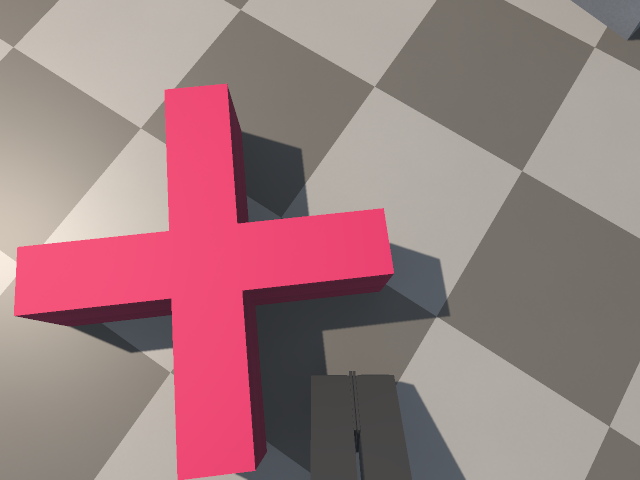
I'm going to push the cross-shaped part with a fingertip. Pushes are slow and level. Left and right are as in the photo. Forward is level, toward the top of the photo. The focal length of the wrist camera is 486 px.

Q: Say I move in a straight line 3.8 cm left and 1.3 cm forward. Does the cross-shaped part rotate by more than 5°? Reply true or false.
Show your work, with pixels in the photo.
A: The push goes from (351, 382) to (215, 332).
In the photo, it goes mostly left.
The center of mass is at (215, 271). Projected to the push's height, it's at (221, 277).
The push's line passes below the center of mass.
Pushing left, below the center of mass, turns it clockwise.
Answer: true
